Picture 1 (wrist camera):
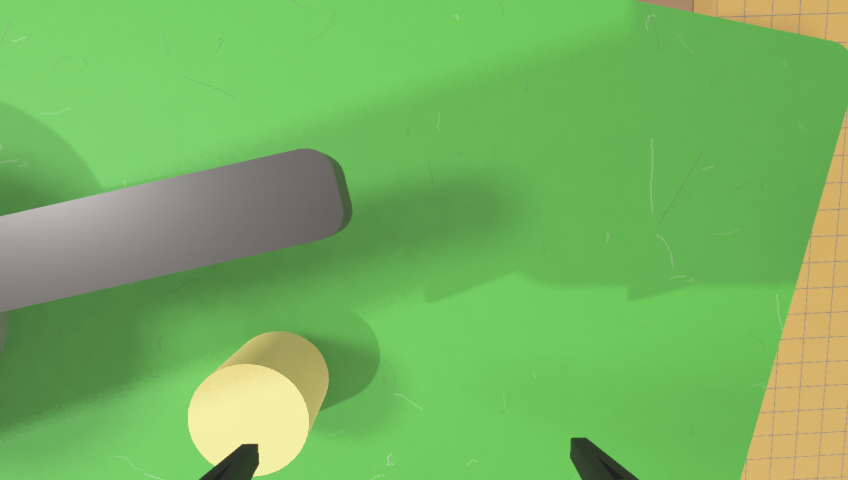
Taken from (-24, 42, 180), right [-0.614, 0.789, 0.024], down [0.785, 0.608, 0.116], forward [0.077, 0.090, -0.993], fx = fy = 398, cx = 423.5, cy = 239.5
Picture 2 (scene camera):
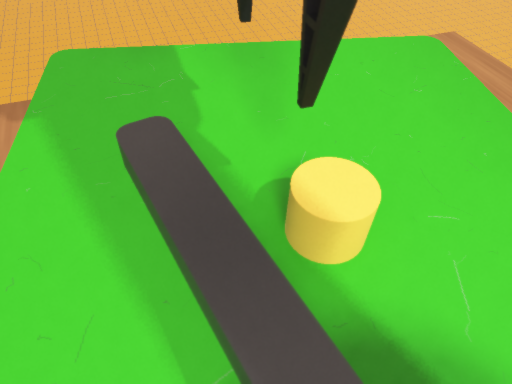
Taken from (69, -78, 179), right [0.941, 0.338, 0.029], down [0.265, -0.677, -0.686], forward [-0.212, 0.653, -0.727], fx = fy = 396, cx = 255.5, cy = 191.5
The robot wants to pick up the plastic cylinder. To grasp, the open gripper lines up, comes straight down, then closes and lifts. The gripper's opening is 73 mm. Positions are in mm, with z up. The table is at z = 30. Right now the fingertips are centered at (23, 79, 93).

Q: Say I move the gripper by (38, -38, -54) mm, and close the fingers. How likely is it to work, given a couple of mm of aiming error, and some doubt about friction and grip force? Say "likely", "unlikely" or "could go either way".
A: likely

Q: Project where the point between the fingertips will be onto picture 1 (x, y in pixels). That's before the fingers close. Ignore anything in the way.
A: (271, 374)

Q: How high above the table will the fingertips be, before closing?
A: 9 mm
